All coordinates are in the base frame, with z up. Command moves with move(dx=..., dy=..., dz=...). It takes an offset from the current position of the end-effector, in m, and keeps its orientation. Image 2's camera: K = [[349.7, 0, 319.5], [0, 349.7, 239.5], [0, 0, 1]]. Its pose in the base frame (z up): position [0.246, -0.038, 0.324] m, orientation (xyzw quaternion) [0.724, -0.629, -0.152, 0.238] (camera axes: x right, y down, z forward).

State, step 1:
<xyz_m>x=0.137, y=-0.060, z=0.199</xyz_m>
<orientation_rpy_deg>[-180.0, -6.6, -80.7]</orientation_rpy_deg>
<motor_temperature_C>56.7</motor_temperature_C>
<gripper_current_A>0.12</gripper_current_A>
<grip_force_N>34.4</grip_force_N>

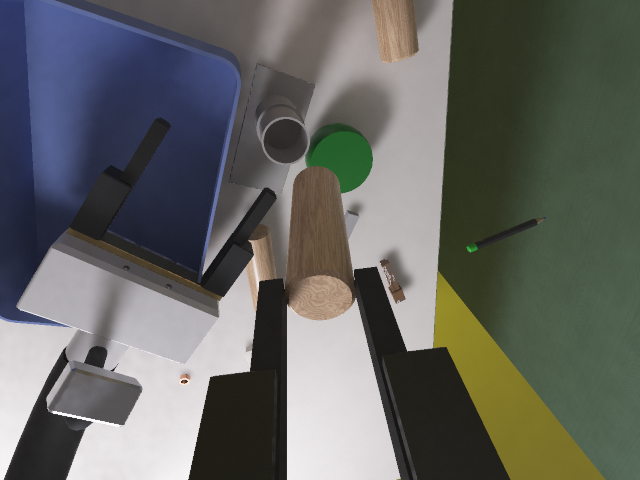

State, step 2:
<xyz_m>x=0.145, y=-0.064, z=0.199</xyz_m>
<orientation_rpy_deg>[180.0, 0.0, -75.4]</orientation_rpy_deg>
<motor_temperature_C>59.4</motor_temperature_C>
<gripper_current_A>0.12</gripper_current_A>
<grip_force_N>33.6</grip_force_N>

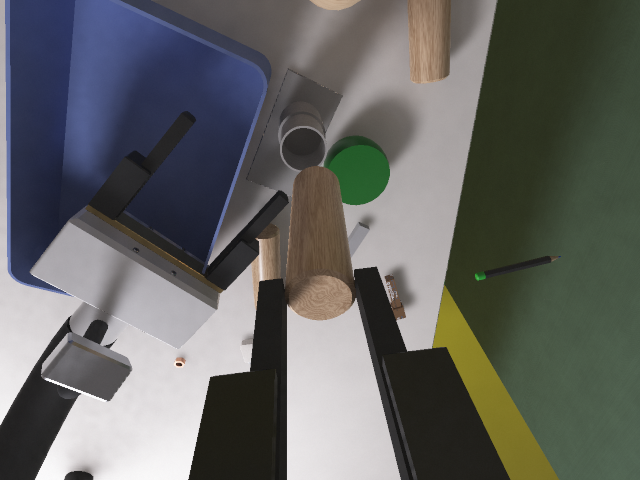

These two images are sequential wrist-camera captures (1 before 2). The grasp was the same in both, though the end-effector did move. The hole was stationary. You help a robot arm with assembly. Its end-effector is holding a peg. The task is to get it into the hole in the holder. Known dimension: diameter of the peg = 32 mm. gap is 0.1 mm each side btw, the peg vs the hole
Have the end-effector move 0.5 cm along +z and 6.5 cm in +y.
move(dx=0.000, dy=0.065, dz=0.005)
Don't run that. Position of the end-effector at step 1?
x=0.137, y=-0.060, z=0.199
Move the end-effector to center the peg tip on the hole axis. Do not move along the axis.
move(dx=0.014, dy=0.009, dz=0.000)
